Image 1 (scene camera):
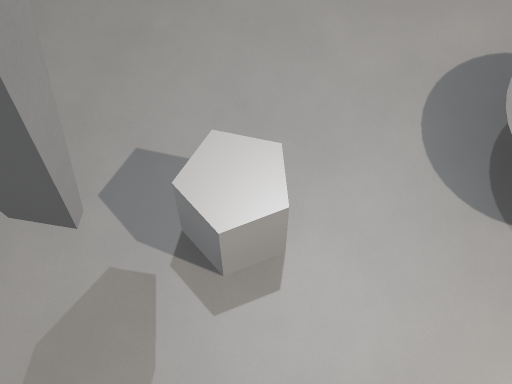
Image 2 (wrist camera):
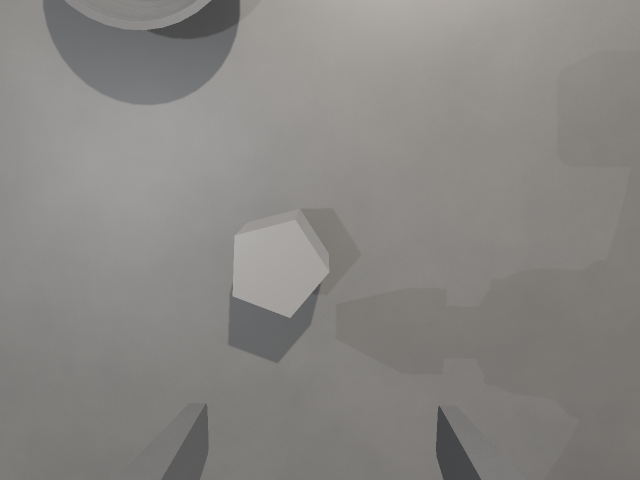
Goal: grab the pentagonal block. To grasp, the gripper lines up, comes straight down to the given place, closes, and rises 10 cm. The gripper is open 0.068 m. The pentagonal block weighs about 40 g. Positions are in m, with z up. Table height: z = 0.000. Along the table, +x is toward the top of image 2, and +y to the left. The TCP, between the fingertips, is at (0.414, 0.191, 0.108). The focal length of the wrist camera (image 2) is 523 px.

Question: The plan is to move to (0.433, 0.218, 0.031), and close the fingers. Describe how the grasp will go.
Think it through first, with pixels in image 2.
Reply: Open fingertips: (182, 293) and (338, 295)
Their height above the table: 0.031 m
Way in: clear.
The fingers overlap it by 0.007 m from their tips.
Width at the pads: 0.033 m
Once gripped, the pads press on it about 20° from head-on.
Weight: about 40 g
Center of mass: (280, 258), 0.013 m horizontally from the middle of where it's gripped
The pads can hold that.
Answer: It's held firmly, and lifts cleanly.
